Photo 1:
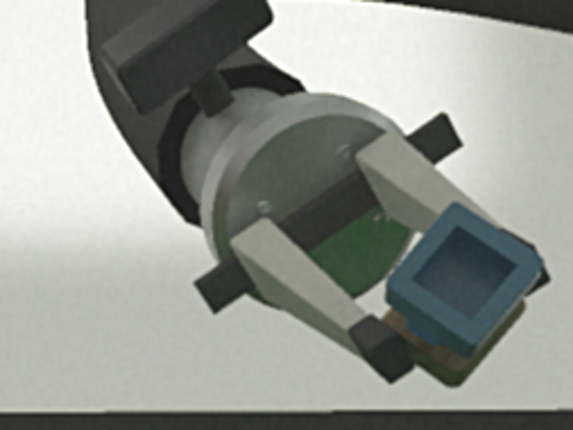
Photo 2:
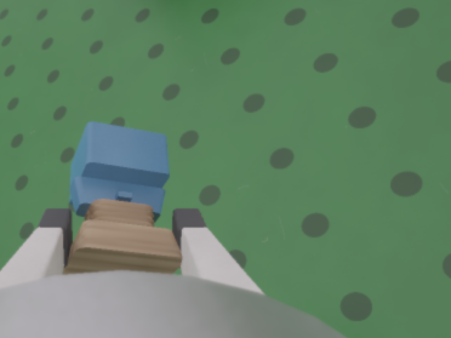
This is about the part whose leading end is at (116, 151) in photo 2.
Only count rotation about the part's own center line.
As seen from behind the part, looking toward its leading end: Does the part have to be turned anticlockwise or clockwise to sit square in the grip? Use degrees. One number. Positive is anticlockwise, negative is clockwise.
17

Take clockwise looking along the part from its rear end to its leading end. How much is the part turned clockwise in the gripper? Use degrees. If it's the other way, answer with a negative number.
17

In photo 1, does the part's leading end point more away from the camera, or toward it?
Toward
